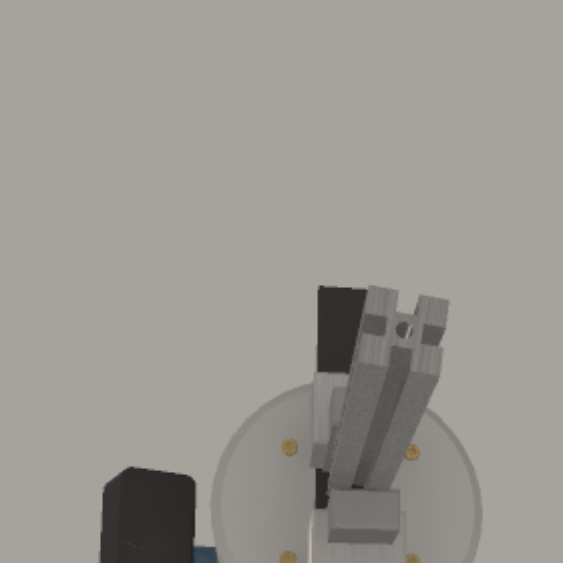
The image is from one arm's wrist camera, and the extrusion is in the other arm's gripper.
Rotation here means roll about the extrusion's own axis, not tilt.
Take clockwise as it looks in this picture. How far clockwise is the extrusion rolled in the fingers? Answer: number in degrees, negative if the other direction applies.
7

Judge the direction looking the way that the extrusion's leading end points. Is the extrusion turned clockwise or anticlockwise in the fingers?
Anticlockwise

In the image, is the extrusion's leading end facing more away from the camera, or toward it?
Toward

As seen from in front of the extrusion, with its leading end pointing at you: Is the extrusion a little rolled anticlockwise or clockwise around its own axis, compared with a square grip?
Clockwise
